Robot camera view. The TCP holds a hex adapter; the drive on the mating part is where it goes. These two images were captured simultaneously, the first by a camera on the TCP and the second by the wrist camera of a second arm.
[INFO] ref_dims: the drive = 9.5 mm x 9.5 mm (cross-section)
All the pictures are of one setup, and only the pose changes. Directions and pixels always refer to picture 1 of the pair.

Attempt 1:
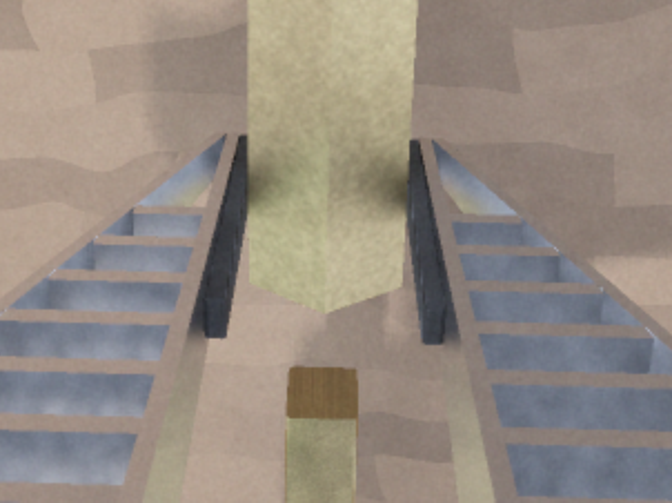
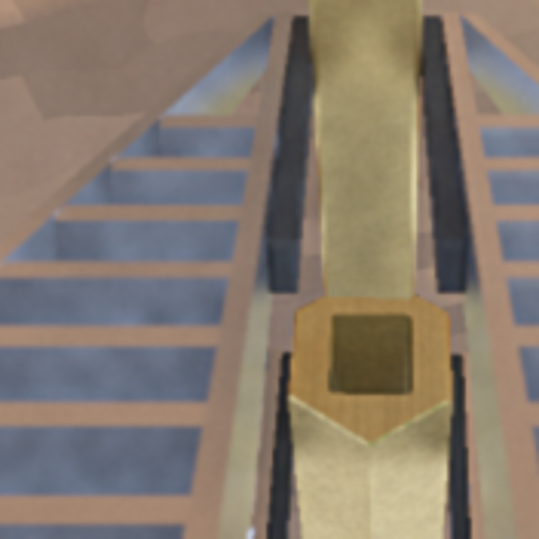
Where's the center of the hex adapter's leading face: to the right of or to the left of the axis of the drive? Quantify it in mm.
0 mm
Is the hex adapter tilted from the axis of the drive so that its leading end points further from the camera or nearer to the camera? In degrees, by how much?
0°

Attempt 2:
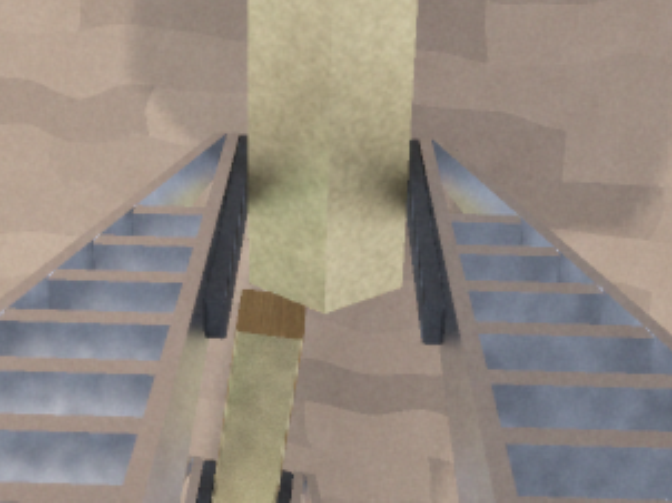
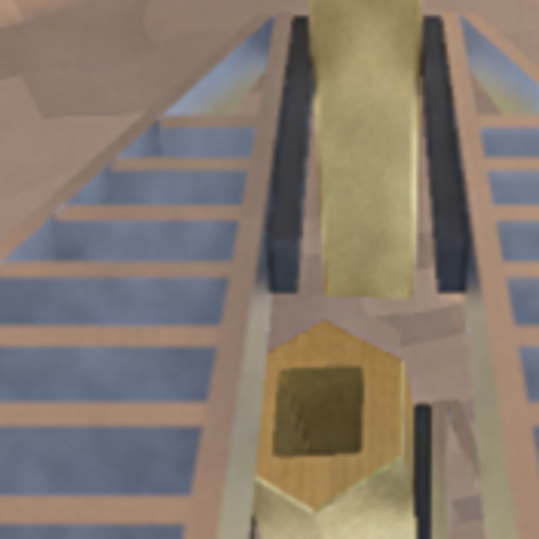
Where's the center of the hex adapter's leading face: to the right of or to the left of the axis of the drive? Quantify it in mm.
Right, 6 mm
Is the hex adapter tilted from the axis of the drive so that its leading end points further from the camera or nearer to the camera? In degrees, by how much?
Further, 1°

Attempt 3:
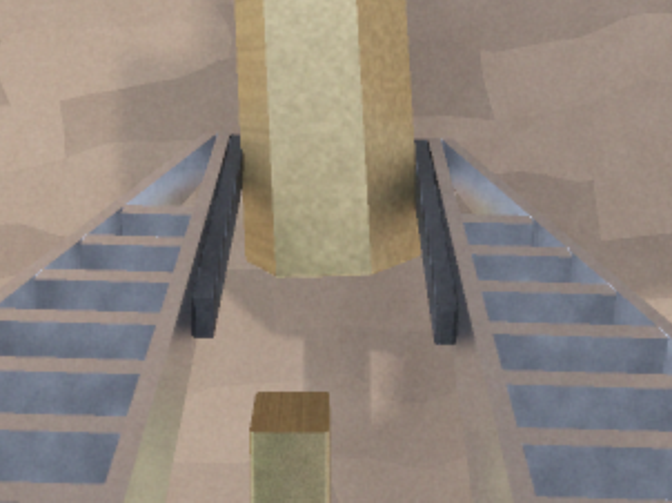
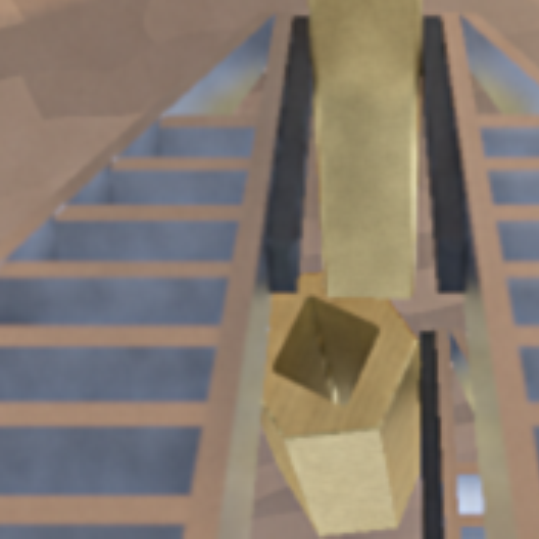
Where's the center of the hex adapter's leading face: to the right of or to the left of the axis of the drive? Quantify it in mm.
Right, 5 mm
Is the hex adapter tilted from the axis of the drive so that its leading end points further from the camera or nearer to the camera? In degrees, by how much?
Nearer, 9°
